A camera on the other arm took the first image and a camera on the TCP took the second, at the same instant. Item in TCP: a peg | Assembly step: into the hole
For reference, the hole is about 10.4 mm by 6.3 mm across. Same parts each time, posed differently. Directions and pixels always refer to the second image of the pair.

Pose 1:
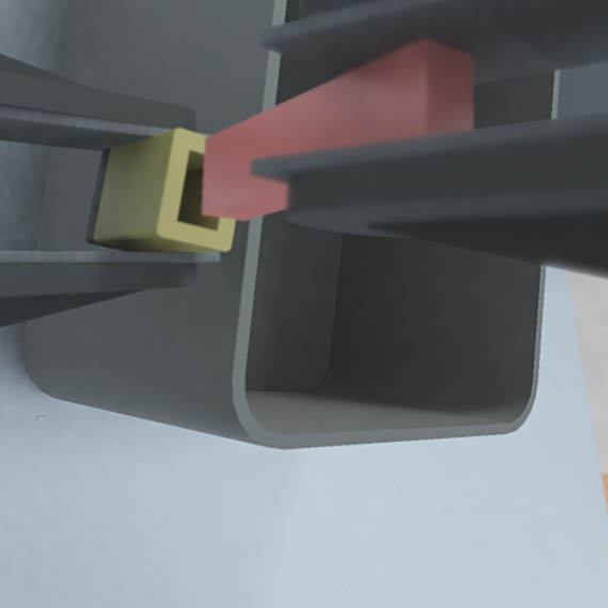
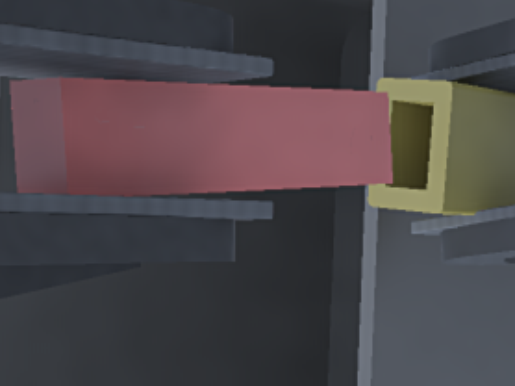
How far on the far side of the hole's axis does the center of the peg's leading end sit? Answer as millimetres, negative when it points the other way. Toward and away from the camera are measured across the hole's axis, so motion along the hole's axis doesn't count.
-2.5
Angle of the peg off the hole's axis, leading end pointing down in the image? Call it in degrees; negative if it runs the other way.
-4
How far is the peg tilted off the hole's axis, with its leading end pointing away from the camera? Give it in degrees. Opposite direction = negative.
+3
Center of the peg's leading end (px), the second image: [368, 138]
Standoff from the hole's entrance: 9.9 mm

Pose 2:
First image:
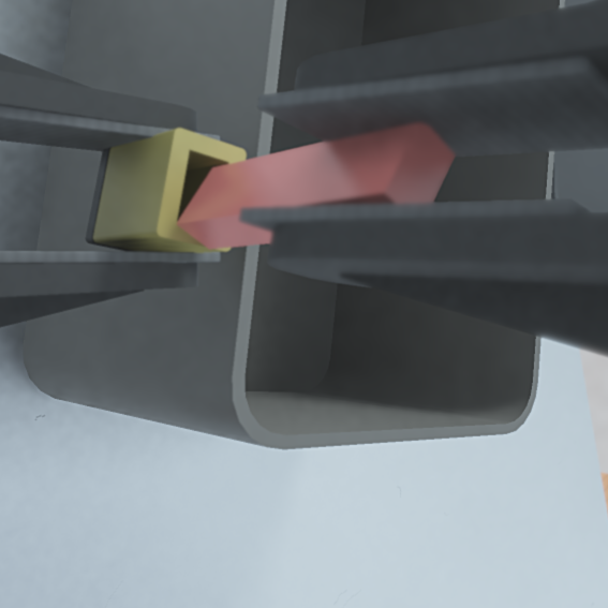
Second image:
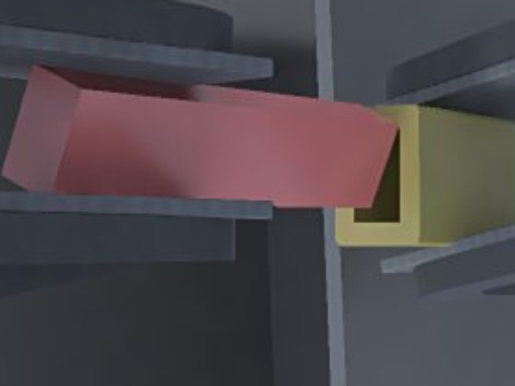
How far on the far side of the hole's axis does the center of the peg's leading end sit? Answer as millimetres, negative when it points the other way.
+1.7
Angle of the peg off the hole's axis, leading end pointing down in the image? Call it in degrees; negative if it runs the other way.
-1
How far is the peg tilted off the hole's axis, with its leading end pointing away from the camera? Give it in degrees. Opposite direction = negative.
0
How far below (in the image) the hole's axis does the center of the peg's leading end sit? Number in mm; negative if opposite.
-2.1
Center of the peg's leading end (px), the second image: [364, 156]
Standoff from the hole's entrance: 0.3 mm
